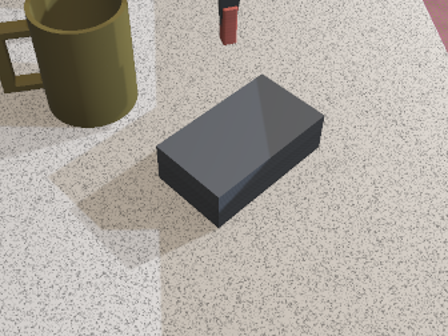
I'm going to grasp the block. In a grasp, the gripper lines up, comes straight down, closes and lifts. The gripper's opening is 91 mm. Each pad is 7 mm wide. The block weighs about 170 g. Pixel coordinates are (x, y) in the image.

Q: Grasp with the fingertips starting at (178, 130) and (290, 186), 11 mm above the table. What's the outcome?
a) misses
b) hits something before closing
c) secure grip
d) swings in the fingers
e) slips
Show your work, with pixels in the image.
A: Way in: clear.
The fingers overlap it by 22 mm from their tips.
Width at the pads: 61 mm
Once gripped, the pads press on it about 10° from head-on.
Weight: about 170 g
Center of mass: (241, 146), 9 mm horizontally from the middle of where it's gripped
The pads can hold that.
Answer: c
